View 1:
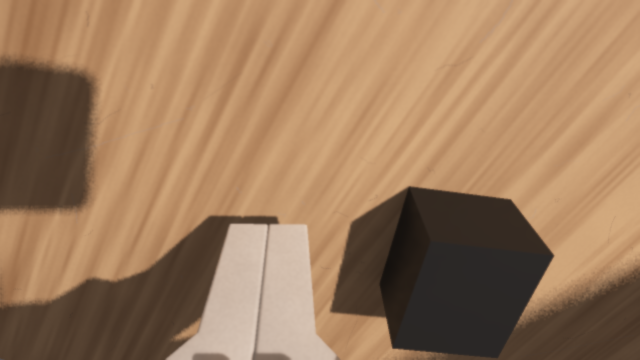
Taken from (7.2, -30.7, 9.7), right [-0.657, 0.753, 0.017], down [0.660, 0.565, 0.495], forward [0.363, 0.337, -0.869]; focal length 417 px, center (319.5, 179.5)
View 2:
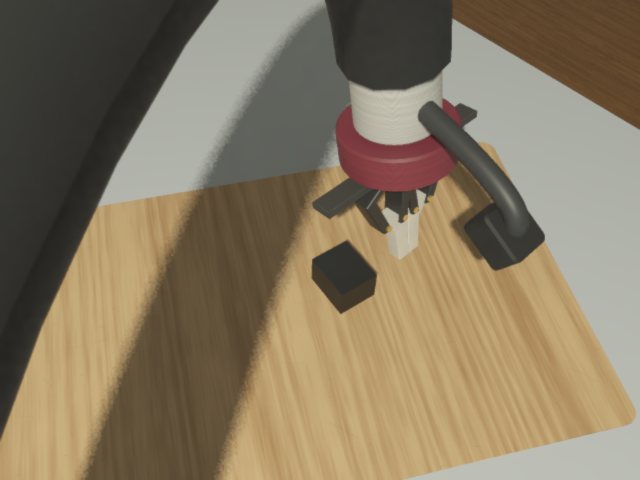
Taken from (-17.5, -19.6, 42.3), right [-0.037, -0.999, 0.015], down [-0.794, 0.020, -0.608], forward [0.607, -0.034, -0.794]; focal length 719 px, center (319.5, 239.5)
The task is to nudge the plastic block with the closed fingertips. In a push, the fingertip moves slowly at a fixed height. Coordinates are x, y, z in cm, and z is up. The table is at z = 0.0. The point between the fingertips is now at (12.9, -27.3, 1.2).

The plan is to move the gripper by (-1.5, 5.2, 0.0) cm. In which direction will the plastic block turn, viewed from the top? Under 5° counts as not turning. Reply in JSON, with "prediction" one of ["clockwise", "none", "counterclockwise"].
{"prediction": "counterclockwise"}

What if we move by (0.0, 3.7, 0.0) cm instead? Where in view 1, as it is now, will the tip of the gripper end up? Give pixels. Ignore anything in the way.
(372, 306)
